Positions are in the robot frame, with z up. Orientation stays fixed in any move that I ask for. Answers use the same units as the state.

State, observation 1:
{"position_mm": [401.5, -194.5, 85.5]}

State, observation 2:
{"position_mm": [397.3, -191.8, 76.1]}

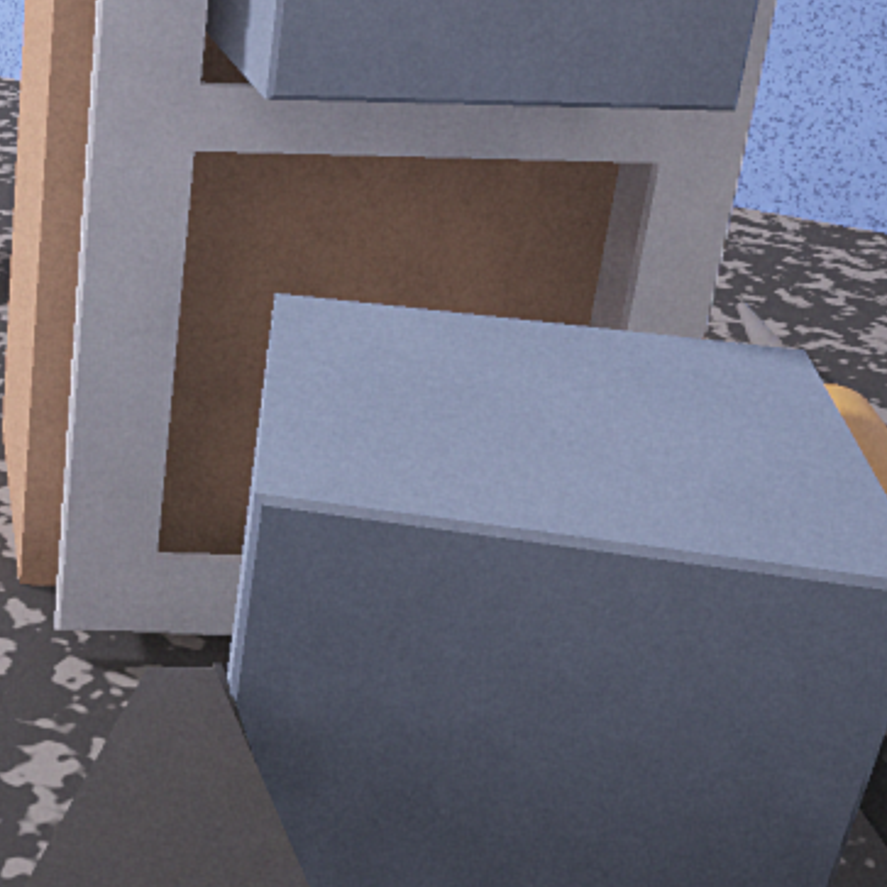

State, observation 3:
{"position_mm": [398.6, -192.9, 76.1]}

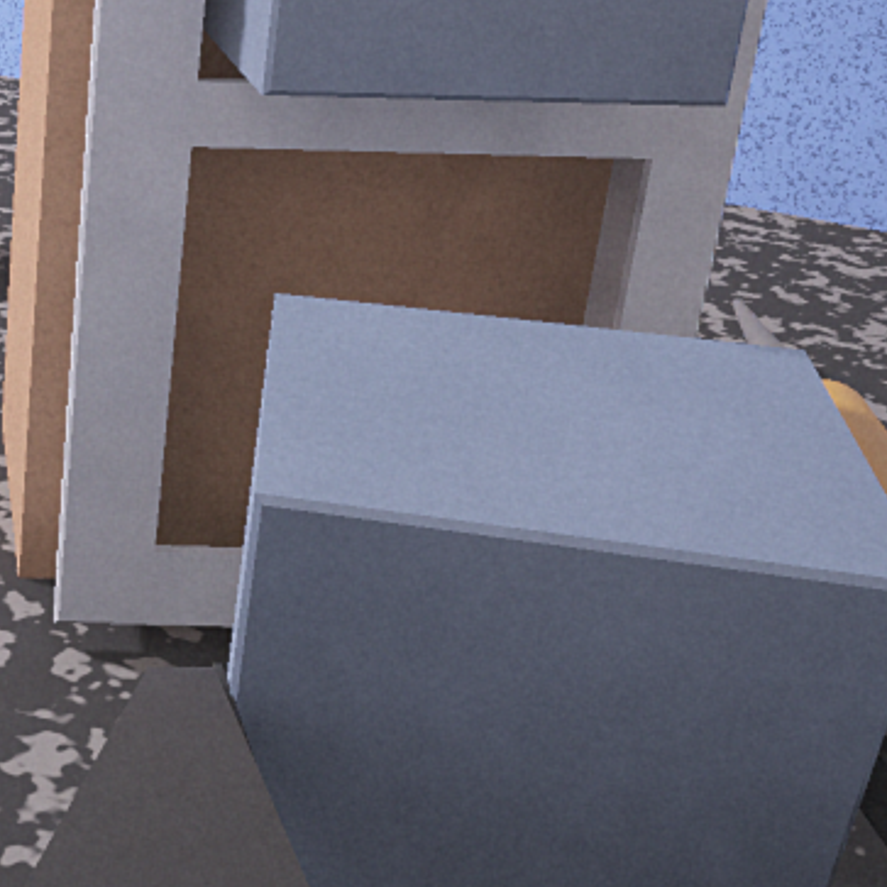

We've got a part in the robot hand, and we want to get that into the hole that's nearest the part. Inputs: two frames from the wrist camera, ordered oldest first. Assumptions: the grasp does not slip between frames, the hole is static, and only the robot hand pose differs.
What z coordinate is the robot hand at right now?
76.1 mm
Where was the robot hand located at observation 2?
[397.3, -191.8, 76.1]
